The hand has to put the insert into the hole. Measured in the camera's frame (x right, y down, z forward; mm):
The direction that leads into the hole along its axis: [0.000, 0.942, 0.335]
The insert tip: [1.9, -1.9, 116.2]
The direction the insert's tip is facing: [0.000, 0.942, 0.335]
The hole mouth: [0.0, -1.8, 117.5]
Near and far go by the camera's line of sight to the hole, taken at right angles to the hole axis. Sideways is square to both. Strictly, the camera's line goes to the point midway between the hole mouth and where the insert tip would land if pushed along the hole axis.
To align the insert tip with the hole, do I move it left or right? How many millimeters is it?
1.9 mm left
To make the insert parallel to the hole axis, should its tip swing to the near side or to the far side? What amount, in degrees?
0 degrees
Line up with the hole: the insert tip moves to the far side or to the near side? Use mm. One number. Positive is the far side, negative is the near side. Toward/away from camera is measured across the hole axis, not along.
+1.2
